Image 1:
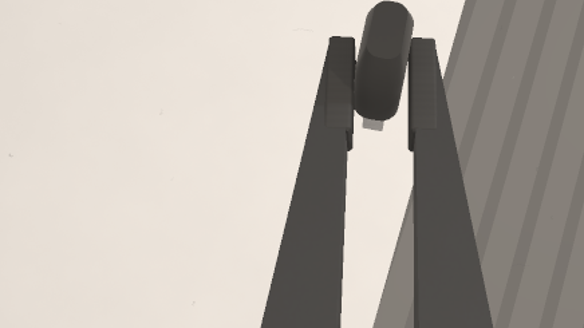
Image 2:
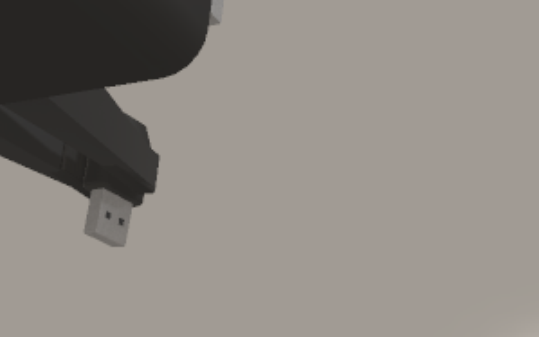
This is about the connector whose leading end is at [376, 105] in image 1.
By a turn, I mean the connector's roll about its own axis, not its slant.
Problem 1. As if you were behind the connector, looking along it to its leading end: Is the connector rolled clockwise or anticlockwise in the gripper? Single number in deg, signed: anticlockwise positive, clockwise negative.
-9

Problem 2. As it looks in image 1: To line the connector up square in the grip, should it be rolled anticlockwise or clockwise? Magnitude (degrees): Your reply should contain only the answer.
9° anticlockwise

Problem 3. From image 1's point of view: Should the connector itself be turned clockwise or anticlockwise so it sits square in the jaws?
anticlockwise

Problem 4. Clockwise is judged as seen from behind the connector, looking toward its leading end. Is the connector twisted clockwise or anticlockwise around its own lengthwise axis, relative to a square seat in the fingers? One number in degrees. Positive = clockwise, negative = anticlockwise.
9
